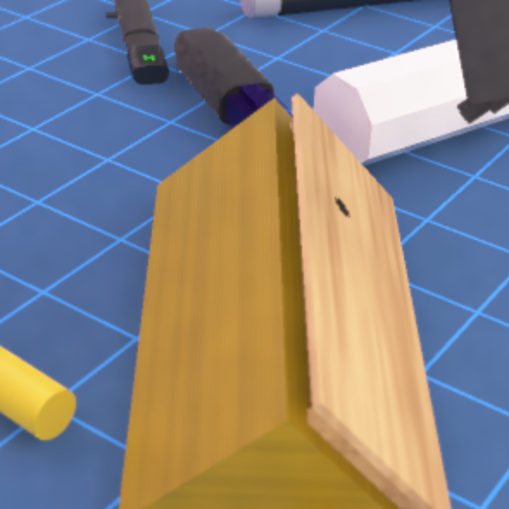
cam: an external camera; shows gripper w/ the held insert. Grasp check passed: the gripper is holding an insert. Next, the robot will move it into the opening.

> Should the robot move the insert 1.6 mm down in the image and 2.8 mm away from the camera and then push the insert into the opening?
Not yet. Roll the insert 22 degrees counterclockwise, as seen from its tail end. Then make that move, and slide it straight in.
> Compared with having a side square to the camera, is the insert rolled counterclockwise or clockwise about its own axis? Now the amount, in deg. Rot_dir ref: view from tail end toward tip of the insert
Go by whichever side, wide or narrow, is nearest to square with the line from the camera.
Unclear from this view: somewhere between 19 degrees clockwise and 17 degrees counterclockwise. I'd look again from closer, or from another side.
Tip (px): [462, 114]
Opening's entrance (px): [342, 207]
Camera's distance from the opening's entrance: 23.1 cm
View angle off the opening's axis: 74 degrees
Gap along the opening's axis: 29.4 mm
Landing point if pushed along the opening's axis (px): [334, 202]
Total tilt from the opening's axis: 0 degrees
